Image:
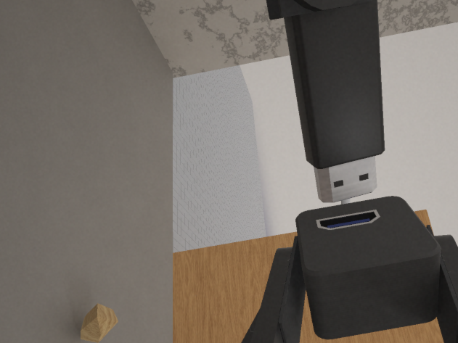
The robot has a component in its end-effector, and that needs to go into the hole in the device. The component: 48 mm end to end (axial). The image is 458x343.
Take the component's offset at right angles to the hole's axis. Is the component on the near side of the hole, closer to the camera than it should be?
Yes

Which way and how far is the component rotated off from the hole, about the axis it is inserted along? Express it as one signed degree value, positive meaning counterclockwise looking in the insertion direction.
+12°

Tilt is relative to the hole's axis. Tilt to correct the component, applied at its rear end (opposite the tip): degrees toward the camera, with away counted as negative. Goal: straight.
2°

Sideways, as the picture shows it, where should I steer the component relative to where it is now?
Further left
